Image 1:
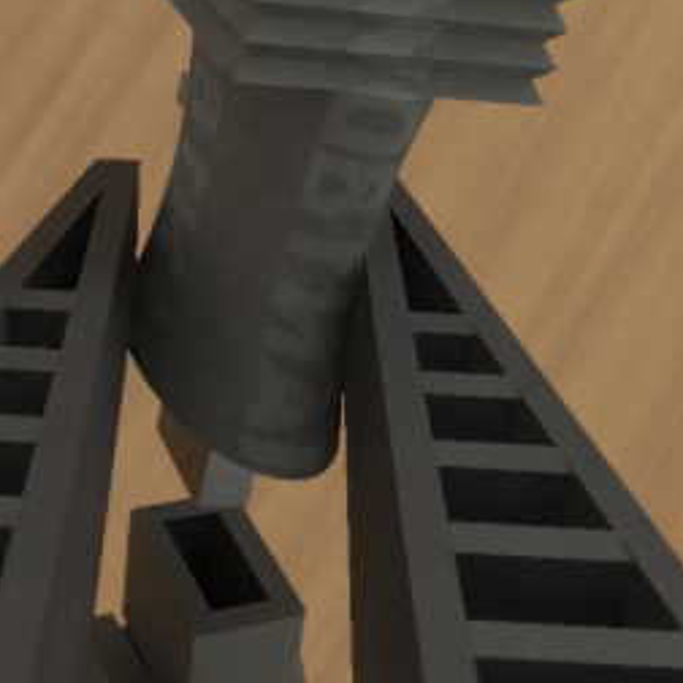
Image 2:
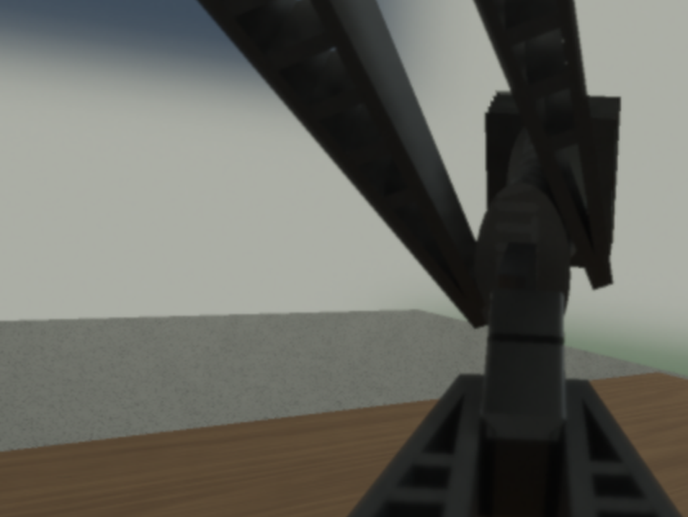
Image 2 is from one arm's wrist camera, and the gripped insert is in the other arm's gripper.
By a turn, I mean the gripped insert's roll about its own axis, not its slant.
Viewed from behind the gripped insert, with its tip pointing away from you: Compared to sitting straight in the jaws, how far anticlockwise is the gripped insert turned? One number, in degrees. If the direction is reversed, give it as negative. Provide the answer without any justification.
+21
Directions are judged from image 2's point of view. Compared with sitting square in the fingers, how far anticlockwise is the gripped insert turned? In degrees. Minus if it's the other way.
-21
